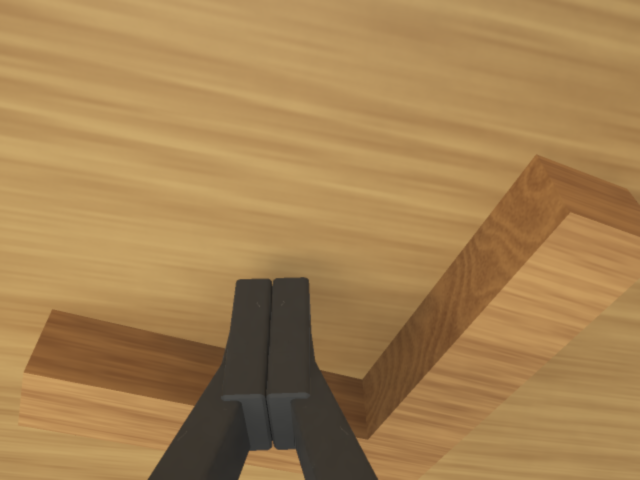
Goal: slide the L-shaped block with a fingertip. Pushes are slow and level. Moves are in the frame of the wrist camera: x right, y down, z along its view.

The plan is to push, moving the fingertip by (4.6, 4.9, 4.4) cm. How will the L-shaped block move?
It slides, and turns clockwise by about 15° (seen from above).

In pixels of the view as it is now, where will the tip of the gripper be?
(437, 450)

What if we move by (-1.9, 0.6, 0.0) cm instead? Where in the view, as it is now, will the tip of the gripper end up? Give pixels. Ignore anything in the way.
(188, 331)

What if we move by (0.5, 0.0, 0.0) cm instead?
(296, 306)

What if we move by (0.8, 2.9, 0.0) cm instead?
(311, 436)

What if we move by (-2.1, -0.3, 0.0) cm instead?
(181, 293)
